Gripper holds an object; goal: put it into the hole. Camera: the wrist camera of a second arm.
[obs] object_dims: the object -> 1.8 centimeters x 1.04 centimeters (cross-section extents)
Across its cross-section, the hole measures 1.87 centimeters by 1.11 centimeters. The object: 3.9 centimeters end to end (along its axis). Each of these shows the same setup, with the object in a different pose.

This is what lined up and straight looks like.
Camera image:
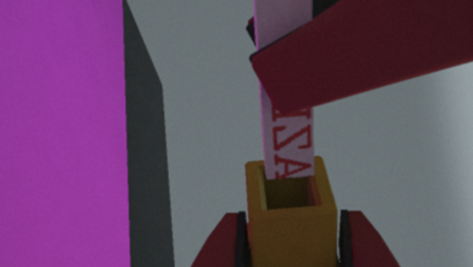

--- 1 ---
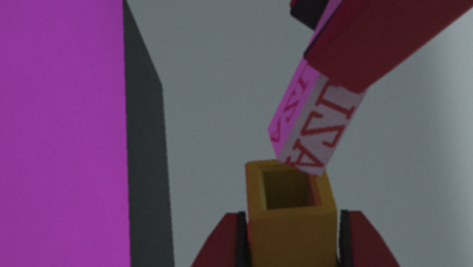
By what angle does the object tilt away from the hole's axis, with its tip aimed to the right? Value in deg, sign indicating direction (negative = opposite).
-28

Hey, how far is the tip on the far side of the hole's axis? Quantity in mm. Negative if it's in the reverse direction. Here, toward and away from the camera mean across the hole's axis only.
-4

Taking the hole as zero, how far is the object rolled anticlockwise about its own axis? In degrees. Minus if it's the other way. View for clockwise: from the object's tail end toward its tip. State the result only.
+2

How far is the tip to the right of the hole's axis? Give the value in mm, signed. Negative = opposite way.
+1
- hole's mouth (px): (288, 184)

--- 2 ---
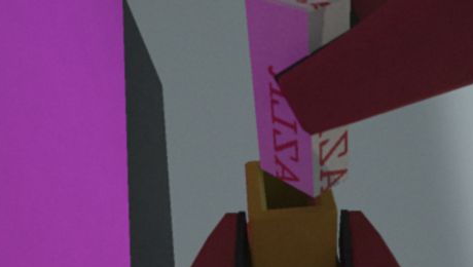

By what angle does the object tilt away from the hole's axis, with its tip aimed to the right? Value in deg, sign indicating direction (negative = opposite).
+1

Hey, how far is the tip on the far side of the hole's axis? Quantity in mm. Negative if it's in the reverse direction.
-5

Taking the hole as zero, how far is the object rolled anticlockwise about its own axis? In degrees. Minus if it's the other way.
+36

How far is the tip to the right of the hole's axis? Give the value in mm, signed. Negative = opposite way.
+4
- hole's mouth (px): (288, 184)

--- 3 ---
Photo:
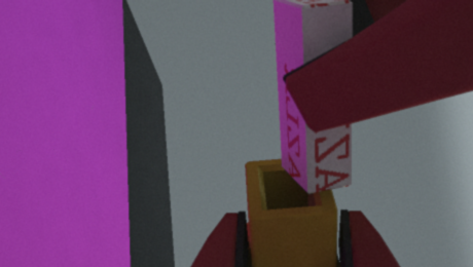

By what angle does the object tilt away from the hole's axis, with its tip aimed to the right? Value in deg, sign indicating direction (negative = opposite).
+1

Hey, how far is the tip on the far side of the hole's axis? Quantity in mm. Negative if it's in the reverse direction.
+1

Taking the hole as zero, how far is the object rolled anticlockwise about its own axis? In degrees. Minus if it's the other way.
+14

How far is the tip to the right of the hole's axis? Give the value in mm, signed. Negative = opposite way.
+6
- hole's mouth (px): (288, 184)

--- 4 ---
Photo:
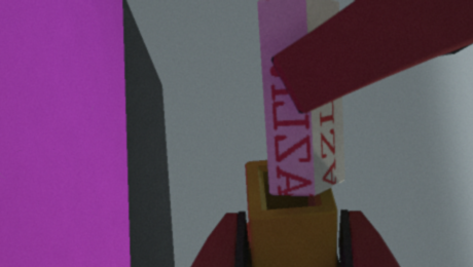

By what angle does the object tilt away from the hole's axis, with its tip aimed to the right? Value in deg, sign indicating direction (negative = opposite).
+1

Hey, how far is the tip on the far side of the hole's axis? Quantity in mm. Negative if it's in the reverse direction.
-8

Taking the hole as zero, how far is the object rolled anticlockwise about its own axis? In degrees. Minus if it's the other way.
-29

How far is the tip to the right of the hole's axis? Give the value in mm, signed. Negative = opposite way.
+5
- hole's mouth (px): (288, 184)

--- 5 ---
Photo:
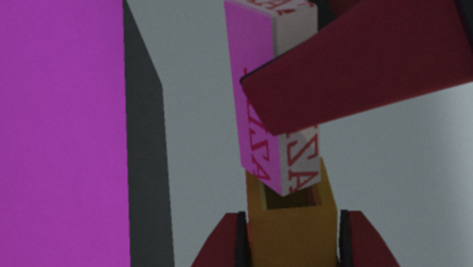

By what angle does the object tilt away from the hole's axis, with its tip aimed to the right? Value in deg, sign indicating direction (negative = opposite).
+1

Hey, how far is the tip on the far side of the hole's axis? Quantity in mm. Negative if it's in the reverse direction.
0

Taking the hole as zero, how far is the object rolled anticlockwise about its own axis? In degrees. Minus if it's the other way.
+29

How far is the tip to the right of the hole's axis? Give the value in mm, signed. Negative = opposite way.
-2
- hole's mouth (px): (288, 184)
